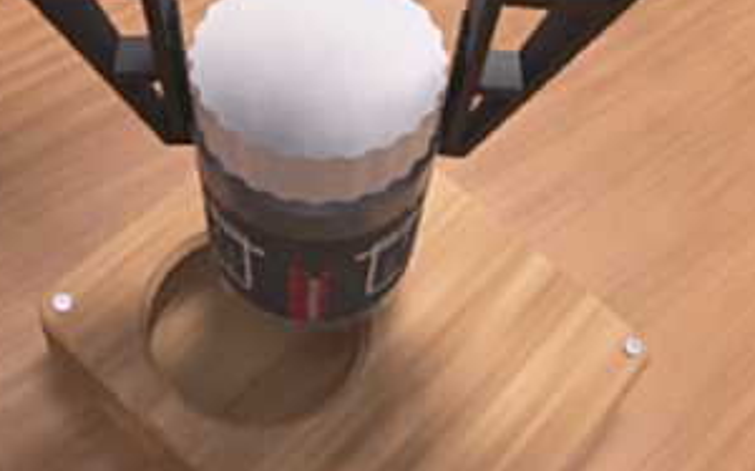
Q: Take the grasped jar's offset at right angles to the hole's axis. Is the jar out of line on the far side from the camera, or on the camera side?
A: On the far side from the camera, 19.0 mm.
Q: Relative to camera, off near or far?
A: Far
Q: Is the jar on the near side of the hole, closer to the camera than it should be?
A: No
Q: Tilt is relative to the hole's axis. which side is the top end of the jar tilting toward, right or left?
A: left
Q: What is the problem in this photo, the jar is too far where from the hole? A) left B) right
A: B
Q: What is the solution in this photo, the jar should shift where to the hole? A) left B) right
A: A
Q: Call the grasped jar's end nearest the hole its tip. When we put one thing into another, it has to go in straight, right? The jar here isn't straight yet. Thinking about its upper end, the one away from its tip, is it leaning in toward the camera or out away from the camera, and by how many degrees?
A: In toward the camera, 4 degrees.
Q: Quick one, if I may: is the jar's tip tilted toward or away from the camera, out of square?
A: Away
